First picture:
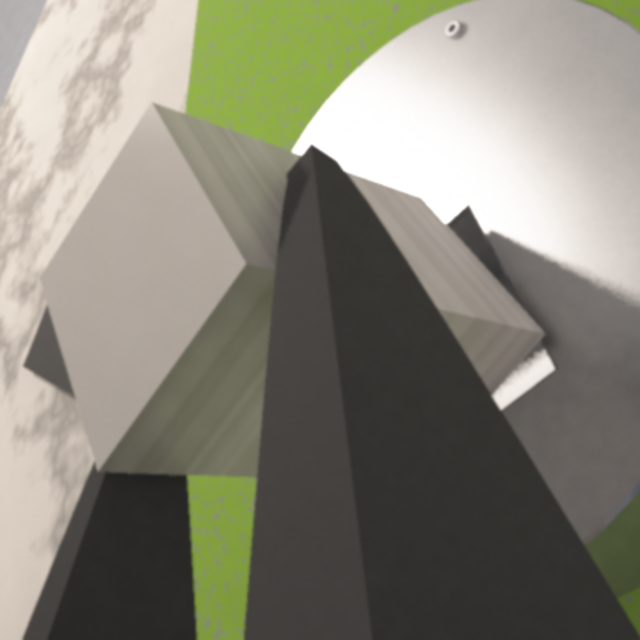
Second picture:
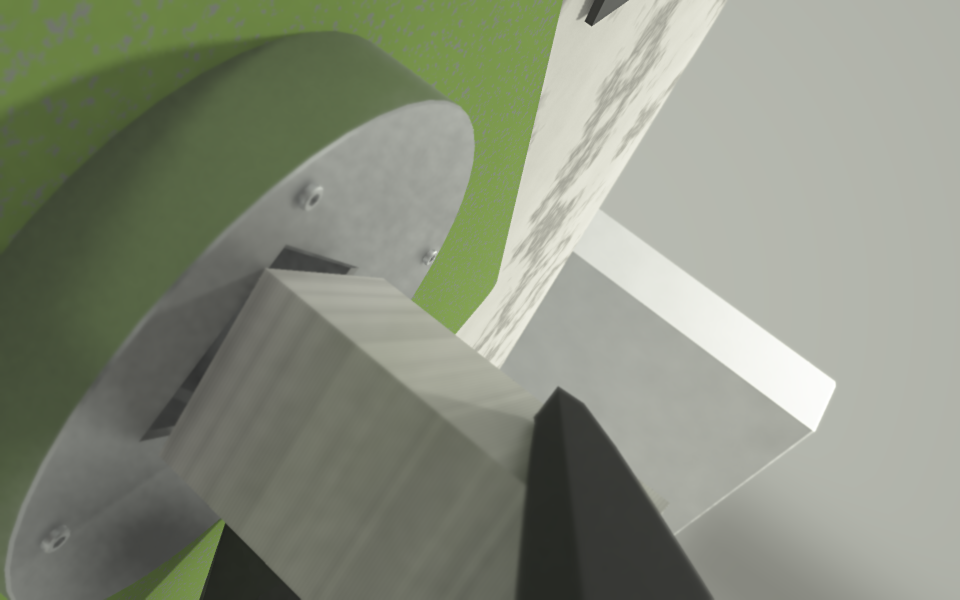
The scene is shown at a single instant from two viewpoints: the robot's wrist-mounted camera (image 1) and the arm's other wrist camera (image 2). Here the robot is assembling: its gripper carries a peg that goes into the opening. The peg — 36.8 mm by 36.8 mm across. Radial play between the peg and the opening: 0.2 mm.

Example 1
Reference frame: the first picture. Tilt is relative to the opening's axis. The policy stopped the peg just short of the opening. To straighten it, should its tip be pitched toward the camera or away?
Its tip should be pitched toward the camera.
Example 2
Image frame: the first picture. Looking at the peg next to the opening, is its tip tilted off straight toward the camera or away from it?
Its tip is tilted off away from the camera.
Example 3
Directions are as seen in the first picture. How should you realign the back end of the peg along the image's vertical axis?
Tilt it up
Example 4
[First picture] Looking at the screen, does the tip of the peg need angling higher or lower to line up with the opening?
Lower
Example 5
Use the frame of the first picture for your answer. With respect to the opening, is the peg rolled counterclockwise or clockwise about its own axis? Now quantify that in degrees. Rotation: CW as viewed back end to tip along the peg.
10° counterclockwise
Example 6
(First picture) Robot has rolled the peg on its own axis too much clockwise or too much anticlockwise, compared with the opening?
anticlockwise
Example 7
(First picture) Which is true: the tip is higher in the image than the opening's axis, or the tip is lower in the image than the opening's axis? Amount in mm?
0.1 mm higher
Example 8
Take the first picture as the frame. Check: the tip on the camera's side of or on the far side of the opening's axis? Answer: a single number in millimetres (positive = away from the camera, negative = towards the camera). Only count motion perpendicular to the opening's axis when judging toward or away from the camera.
0.1
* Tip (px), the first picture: x=419, y=331
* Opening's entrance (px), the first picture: x=435, y=339
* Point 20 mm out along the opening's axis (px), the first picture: x=360, y=307
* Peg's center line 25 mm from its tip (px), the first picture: x=329, y=313
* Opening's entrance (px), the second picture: x=262, y=343
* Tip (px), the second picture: x=280, y=358
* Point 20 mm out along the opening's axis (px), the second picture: x=346, y=413
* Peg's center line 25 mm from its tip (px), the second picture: x=380, y=446
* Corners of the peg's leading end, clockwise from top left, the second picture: x=265, y=268, x=383, y=278, x=292, y=426, x=158, y=454
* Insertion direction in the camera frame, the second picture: [-0.78, -0.61, 0.15]
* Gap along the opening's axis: 4.3 mm
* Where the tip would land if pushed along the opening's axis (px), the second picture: x=262, y=344
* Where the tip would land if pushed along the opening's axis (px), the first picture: x=434, y=338
